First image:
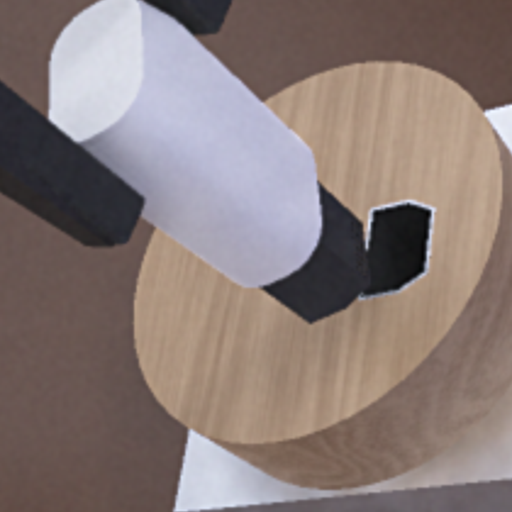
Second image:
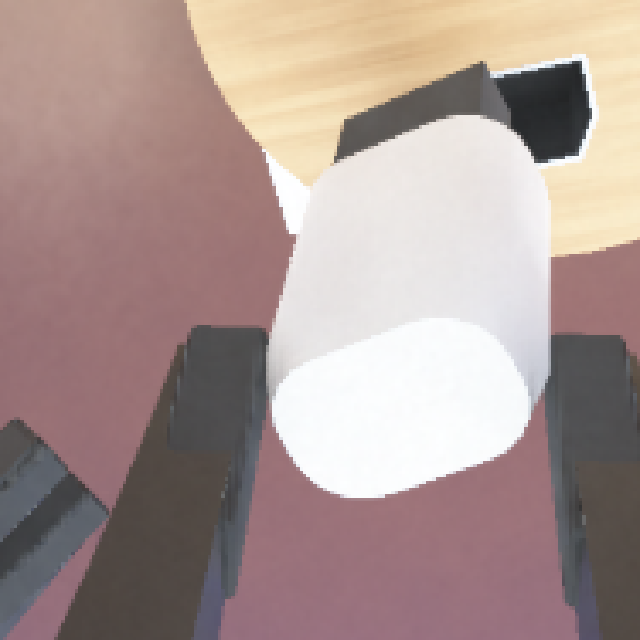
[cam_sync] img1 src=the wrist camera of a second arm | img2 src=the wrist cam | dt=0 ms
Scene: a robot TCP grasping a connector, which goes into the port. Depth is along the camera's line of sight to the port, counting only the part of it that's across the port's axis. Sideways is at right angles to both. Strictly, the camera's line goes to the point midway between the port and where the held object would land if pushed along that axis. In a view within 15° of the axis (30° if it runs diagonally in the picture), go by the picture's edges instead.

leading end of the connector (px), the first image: [336, 267]
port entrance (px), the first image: [397, 247]
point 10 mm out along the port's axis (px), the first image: [364, 212]
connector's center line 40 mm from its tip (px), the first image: [150, 113]
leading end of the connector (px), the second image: [436, 133]
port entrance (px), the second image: [517, 120]
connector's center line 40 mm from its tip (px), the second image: [408, 346]
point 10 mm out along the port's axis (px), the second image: [521, 161]
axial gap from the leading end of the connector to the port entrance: 9 mm
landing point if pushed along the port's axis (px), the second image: [436, 98]
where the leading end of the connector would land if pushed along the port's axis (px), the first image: [367, 295]

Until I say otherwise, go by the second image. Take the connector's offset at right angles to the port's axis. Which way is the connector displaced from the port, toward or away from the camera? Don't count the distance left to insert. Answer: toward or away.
toward

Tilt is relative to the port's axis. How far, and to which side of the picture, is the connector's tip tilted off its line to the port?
3.2° to the right

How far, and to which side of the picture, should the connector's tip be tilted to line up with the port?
3.2° to the left

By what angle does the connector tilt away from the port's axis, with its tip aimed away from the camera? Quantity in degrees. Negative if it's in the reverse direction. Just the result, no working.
-0.3

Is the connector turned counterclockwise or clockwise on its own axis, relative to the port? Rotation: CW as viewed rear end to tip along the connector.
counterclockwise

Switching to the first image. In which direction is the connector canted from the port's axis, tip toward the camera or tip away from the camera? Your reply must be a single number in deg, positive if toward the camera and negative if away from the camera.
-2.2

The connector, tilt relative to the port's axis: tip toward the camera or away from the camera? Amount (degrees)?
away, 2.2°
